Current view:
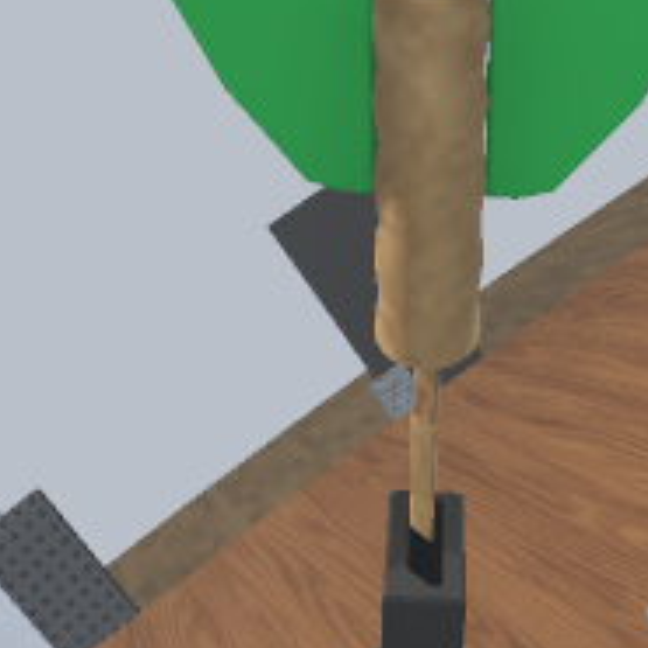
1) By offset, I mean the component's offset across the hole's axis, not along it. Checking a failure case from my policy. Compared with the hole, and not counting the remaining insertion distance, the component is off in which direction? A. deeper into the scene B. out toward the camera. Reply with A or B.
A

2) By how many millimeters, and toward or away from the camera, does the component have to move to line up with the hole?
6 mm toward the camera.

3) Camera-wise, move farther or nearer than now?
Nearer
